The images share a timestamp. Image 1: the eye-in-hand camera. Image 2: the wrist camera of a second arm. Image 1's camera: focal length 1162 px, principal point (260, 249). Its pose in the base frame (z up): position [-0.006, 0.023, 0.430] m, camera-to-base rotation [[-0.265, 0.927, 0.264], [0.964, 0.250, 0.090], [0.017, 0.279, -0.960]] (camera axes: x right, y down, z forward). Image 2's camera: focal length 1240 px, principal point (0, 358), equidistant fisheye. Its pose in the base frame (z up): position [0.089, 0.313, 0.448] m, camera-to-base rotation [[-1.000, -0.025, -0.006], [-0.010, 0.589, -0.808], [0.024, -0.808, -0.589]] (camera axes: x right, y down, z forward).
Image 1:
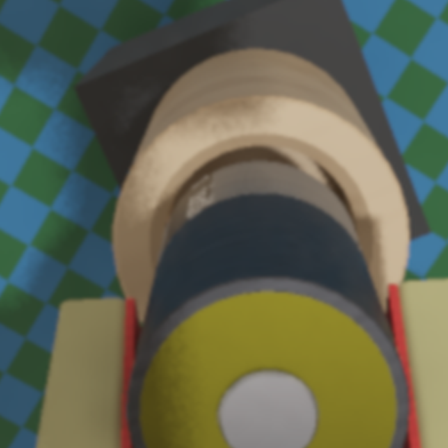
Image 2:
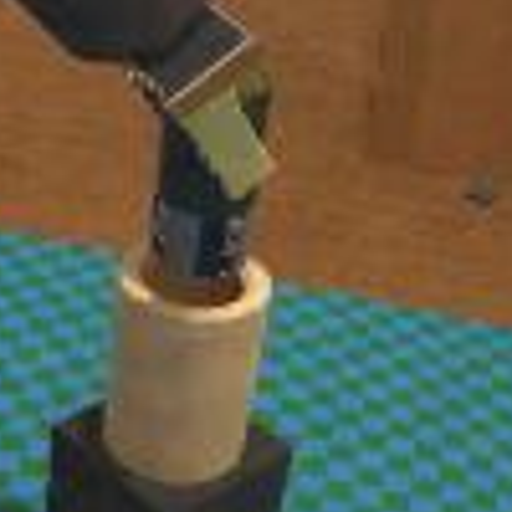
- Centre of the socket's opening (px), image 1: (261, 244)
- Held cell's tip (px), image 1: (259, 256)
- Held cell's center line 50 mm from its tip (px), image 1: (268, 413)
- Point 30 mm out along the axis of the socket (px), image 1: (266, 316)
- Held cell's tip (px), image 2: (198, 252)
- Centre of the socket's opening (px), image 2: (195, 275)
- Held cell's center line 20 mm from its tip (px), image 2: (207, 184)
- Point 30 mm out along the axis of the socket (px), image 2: (208, 175)
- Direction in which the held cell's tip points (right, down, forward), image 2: [-0.02, 0.81, 0.59]
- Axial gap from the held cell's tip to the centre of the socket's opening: 7.0 mm
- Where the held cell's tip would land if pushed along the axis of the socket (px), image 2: (195, 274)
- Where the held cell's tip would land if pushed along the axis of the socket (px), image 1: (258, 242)
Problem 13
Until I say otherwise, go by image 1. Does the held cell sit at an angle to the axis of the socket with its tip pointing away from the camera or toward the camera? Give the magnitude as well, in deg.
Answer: 0°
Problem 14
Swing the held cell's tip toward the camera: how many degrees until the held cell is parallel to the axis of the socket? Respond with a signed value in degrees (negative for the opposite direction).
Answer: 0
